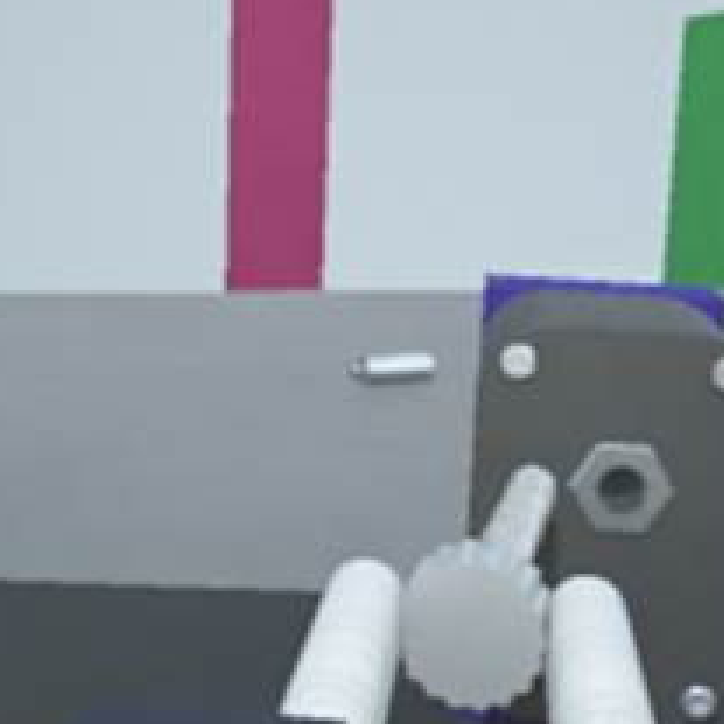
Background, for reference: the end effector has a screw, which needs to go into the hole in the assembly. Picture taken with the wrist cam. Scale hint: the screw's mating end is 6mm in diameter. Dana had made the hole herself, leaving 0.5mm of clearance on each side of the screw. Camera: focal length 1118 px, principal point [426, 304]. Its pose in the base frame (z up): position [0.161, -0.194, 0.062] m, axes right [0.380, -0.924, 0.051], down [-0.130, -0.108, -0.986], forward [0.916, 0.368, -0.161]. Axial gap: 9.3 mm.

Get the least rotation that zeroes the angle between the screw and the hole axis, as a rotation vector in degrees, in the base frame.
[0, 0, 9]
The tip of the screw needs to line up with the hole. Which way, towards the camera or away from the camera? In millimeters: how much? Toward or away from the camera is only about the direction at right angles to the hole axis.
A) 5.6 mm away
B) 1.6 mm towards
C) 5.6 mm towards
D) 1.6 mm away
A
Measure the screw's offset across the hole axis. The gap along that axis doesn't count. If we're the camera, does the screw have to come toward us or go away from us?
away from us
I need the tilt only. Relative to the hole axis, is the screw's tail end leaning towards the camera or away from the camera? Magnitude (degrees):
Towards, 3 degrees
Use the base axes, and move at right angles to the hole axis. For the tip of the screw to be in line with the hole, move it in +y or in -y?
-y
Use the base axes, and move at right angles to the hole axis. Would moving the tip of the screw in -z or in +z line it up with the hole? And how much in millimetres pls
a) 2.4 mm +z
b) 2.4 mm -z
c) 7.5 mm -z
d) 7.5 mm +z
b
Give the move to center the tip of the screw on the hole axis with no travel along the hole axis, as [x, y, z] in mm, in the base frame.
[4.0, -11.9, -2.4]
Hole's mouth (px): [621, 489]
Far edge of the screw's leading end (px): [537, 509]
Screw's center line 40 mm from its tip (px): [478, 612]
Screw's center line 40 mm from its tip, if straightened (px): [543, 622]
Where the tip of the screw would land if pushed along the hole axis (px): [531, 466]
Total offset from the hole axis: 12.8 mm
